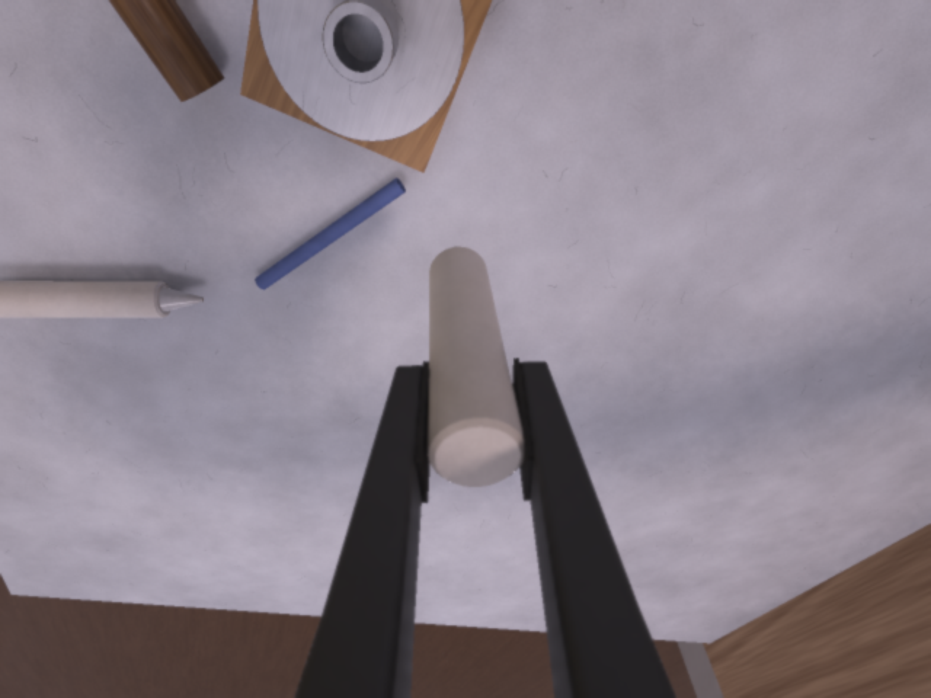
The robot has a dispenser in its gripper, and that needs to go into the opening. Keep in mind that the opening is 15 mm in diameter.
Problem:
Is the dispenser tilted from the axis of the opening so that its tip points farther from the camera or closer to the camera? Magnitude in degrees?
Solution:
farther, 6°
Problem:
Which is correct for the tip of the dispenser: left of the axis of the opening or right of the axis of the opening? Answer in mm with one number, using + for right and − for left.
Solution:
+41.9
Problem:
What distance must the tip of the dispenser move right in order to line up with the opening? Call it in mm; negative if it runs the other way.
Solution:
-41.9
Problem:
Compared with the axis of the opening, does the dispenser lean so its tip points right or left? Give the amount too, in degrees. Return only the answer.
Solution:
left, 1°
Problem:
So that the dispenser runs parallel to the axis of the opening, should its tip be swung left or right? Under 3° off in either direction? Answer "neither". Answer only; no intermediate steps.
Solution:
neither
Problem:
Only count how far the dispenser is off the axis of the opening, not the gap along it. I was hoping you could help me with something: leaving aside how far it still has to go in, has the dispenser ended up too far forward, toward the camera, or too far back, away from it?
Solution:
back
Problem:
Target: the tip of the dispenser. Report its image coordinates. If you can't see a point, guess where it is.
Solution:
(455, 249)
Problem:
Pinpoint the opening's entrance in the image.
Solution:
(358, 44)
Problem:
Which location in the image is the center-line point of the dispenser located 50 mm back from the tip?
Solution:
(465, 338)
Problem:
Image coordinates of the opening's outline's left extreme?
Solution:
(332, 35)
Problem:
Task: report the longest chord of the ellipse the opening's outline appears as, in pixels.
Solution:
60 px
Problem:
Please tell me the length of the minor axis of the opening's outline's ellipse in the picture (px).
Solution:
49 px
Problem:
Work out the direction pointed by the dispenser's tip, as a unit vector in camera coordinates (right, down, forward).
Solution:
[-0.04, -0.57, 0.82]
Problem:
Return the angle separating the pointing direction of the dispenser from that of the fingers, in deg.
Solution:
6°
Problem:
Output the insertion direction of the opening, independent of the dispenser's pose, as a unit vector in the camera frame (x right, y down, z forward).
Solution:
[0.00, -0.65, 0.76]
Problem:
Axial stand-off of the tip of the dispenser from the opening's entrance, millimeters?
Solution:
Hard to tell from nearly end-on: roughly 21 to 39 mm. A look from the side would settle it.
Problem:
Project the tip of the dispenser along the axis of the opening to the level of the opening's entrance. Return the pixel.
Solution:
(455, 200)
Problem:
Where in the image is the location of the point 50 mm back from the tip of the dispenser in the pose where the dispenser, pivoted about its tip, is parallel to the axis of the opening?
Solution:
(455, 354)
